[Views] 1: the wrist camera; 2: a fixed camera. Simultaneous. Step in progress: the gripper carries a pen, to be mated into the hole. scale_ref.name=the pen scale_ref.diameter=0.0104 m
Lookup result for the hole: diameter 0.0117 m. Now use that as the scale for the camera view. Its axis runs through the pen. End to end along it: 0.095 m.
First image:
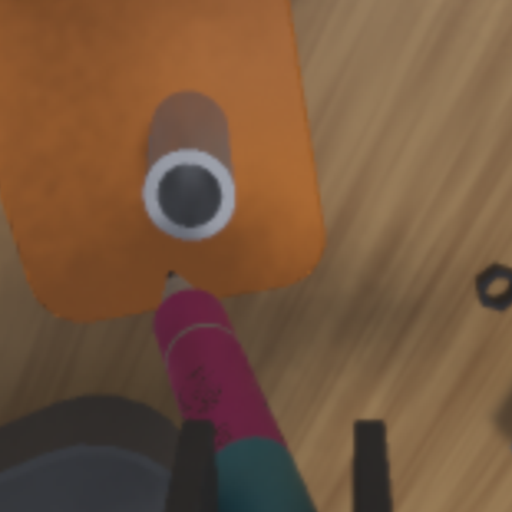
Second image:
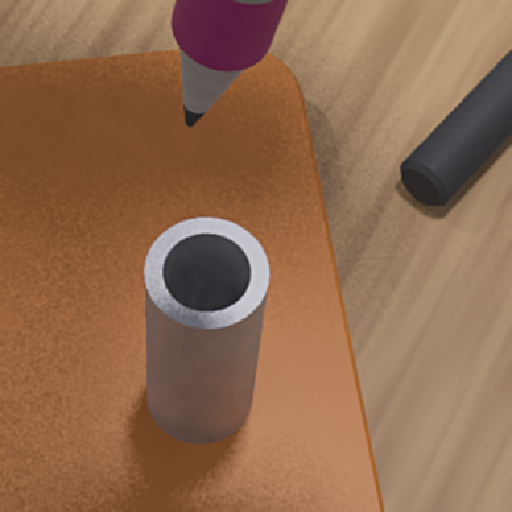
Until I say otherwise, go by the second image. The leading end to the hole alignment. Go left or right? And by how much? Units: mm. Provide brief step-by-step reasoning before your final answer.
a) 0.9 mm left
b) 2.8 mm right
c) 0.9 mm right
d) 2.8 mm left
Leading end at x=189, y=123, hole at x=207, y=272
Gap along the axis ≈ 35.9 mm
Pushed straight in, it lands at x=185, y=272
Its miss has a component of 21.8 px left
Scale that way ≈ 7.66 px/mm
Offset = 21.8 / 7.66 = 2.8 mm
Answer: b
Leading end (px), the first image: x=171, y=274
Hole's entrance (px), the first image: x=189, y=195
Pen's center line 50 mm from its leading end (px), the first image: x=234, y=435
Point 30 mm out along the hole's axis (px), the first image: x=189, y=258
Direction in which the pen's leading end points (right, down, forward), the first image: [-0.26, -0.56, 0.78]
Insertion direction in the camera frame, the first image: [-0.10, -0.58, 0.81]
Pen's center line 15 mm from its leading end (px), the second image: x=215, y=46
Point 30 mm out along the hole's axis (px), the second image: x=213, y=151
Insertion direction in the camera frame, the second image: [-0.04, 0.42, 0.91]
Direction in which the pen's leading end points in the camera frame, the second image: [-0.20, 0.40, 0.89]
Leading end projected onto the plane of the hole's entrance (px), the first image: x=173, y=196
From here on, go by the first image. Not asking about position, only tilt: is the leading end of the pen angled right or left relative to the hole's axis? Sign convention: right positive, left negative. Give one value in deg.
-9
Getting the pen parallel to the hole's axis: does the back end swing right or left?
Left
